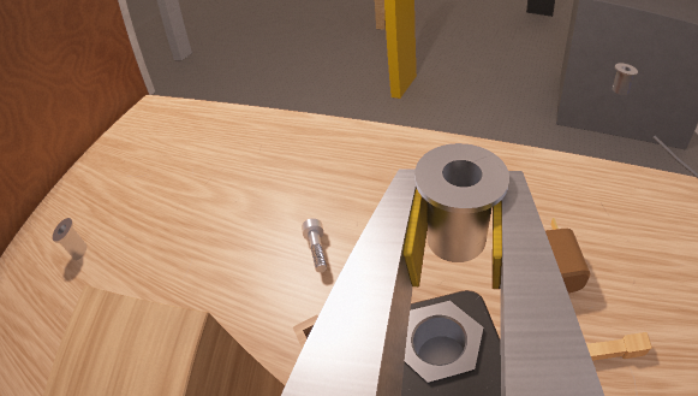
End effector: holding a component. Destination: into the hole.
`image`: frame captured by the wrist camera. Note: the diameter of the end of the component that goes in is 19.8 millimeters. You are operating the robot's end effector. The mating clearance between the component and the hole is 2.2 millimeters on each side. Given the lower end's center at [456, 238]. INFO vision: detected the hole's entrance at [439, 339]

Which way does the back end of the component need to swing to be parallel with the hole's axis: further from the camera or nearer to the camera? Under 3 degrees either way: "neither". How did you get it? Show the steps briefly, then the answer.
If it were straight, the component would be seen about 38° from end-on
It's seen about 38° from end-on
Its back end leans 38 - 38 = 0°
Final answer: neither
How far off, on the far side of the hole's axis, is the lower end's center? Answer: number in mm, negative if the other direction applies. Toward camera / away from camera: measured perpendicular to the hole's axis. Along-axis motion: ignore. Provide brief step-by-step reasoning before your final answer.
Lower end at [456, 238], hole at [439, 339]
Gap along the axis ≈ 67.1 mm
Pushed straight in, it lands at [458, 326]
Its miss has a component of 11.9 px further from the camera
Scale that way ≈ 1.92 px/mm
Offset = 11.9 / 1.92 = 6.2 mm
Final answer: 6.2
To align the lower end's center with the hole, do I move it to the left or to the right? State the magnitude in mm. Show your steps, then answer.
Lower end at [456, 238], hole at [439, 339]
Gap along the axis ≈ 67.1 mm
Pushed straight in, it lands at [458, 326]
Its miss has a component of 20.2 px to the right
Scale that way ≈ 2.15 px/mm
Offset = 20.2 / 2.15 = 9.4 mm
Final answer: left, 9.4 mm
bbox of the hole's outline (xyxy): [413, 316, 465, 363]
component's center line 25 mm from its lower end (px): [461, 184]
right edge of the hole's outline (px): [465, 337]
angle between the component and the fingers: 90 degrees
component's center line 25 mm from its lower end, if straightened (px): [456, 183]
